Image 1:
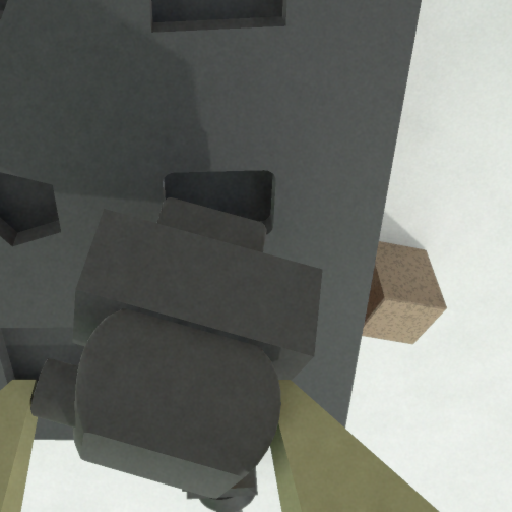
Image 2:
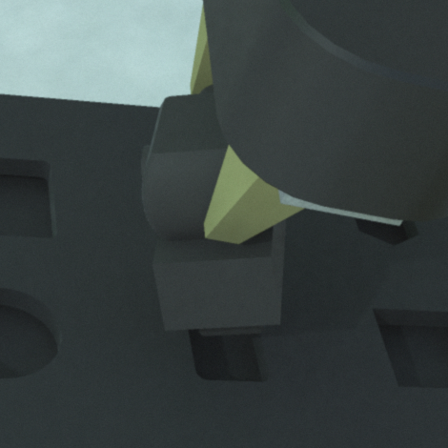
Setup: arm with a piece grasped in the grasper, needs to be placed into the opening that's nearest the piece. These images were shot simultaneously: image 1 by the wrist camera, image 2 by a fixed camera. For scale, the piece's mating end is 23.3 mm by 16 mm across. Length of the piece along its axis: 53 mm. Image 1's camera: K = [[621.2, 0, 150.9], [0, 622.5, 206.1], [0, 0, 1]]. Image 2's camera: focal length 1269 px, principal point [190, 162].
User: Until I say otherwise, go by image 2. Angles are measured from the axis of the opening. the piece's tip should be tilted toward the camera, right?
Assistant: no

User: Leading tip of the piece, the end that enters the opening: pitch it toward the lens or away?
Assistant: Away

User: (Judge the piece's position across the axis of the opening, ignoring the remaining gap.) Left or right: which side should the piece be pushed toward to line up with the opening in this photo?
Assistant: right

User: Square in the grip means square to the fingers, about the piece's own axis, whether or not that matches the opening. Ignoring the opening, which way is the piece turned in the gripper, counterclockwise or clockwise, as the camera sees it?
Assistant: It's turned clockwise in the gripper.

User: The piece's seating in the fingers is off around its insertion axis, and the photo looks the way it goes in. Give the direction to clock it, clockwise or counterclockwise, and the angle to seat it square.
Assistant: counterclockwise, 7°

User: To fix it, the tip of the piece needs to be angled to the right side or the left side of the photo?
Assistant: It needs to be angled to the left side.

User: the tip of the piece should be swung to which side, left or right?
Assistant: left

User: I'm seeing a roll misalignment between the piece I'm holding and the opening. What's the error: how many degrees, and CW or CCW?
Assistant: 14° CW

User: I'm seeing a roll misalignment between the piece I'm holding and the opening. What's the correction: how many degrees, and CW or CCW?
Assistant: 14° CCW

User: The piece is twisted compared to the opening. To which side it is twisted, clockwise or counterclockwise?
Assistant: Clockwise

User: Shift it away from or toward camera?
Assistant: Toward

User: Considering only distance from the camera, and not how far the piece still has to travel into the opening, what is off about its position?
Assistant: It is too far from the camera

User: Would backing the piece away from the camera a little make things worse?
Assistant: Yes
